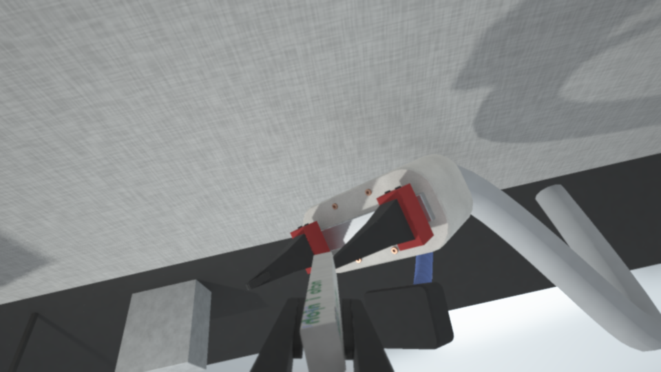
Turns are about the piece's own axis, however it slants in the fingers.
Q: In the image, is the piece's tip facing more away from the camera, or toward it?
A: away
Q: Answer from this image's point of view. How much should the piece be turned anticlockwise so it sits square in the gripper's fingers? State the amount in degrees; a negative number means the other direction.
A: -14
